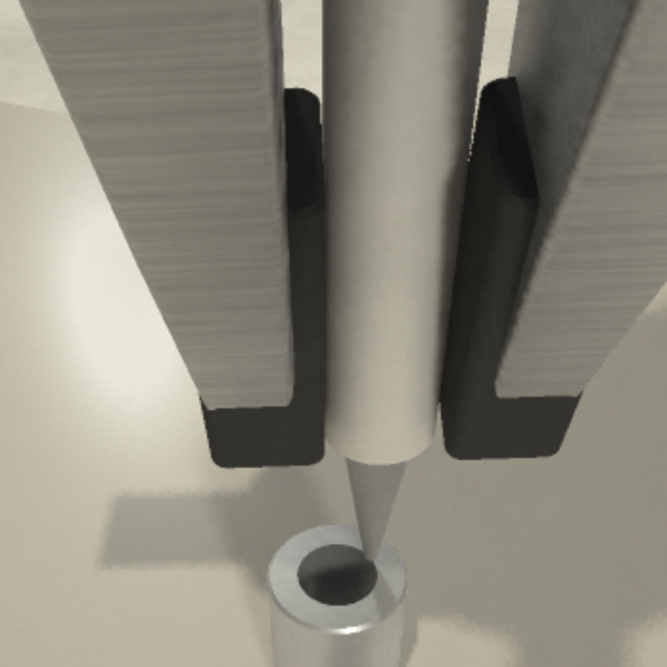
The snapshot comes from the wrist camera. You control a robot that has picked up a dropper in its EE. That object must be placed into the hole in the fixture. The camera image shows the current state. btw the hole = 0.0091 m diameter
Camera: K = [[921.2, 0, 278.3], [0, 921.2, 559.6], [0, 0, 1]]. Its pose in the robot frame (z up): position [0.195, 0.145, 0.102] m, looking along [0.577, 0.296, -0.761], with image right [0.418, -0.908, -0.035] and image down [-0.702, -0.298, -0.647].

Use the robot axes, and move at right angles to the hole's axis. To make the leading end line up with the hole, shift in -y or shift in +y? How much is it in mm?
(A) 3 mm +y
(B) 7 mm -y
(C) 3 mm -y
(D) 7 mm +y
A
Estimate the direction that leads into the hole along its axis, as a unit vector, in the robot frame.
[0.00, 0.00, -1.00]
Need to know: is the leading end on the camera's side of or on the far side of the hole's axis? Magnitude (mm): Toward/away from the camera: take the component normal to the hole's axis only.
2 mm to the far side
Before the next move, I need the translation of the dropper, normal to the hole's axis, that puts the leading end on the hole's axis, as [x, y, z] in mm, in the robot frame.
[-3.2, 2.8, 0.0]
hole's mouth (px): [337, 574]
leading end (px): [370, 555]
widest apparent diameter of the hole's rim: 80 px
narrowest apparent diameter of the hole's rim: 61 px
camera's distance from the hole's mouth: 10.5 cm
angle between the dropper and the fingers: 14°
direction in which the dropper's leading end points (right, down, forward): [0.04, 0.65, 0.76]
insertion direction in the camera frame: [0.04, 0.65, 0.76]
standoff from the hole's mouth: 1 mm
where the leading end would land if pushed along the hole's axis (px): [370, 562]
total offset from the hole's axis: 4 mm
